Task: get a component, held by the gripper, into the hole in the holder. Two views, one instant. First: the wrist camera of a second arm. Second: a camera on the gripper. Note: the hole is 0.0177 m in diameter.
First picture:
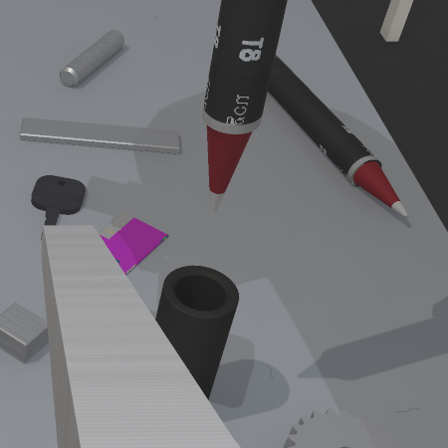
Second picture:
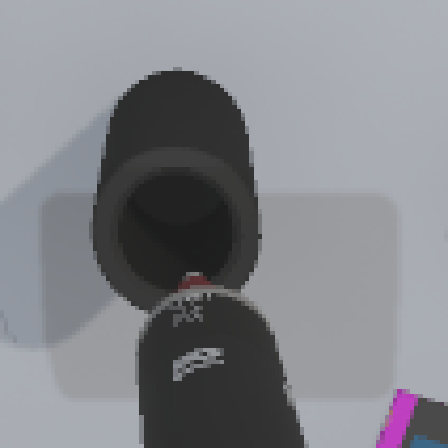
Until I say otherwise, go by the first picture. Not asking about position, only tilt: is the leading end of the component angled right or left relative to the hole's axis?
Right
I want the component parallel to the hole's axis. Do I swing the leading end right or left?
Left
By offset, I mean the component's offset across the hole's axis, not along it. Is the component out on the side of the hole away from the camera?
No
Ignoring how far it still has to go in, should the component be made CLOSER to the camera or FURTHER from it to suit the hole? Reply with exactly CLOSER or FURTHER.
FURTHER
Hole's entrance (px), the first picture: [201, 290]
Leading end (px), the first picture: [213, 210]
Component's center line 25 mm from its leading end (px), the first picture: [226, 144]
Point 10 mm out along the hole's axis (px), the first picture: [206, 269]
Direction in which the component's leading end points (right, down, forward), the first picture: [0.02, 0.74, 0.67]
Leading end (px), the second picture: [192, 277]
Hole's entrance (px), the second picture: [176, 235]
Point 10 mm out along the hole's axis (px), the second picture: [176, 252]
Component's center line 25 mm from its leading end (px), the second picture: [202, 332]
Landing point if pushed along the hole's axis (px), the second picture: [191, 208]
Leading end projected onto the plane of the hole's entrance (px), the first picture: [191, 295]
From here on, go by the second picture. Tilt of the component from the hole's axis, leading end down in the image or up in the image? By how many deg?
0.3° down
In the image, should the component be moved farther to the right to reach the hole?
No
